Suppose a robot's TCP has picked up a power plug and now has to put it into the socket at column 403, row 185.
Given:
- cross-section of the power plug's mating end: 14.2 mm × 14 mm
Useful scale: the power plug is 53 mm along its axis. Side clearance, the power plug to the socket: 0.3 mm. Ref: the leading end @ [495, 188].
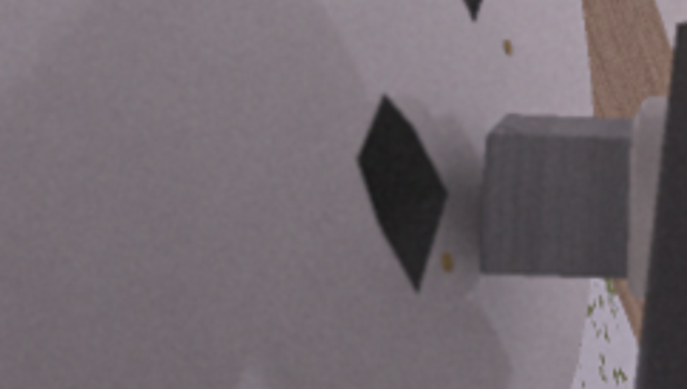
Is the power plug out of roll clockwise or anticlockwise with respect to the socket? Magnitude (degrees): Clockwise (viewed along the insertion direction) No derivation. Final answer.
25.2° clockwise

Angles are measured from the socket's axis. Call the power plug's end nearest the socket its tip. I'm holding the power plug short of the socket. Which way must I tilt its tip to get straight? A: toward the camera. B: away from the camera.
B

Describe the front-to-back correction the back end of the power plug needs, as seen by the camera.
Leaning toward the camera

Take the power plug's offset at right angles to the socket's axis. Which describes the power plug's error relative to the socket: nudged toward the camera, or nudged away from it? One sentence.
It's nudged away from the camera.

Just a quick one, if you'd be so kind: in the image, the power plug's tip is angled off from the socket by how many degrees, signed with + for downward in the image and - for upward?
-14.9°
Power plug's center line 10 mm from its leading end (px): [589, 191]
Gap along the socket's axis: 2.7 mm
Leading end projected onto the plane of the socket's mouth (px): [471, 193]
